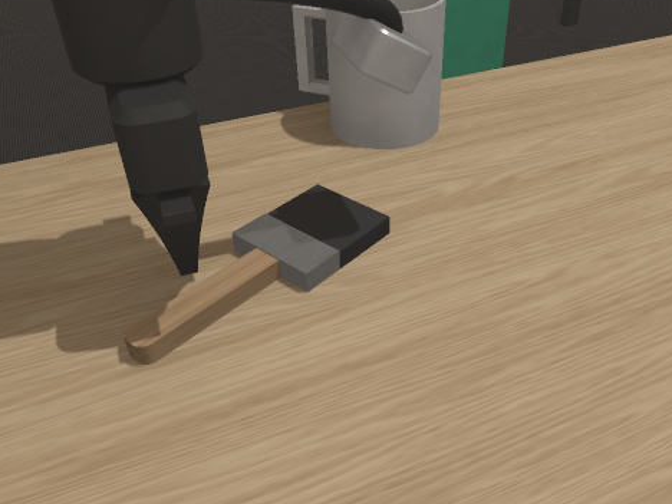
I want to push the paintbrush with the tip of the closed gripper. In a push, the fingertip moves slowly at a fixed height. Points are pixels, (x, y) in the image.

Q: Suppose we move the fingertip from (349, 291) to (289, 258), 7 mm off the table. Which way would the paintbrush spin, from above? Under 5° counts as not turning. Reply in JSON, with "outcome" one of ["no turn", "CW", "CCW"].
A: {"outcome": "no turn"}

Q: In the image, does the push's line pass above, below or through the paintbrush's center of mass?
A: Through it

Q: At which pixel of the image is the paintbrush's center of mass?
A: (280, 254)
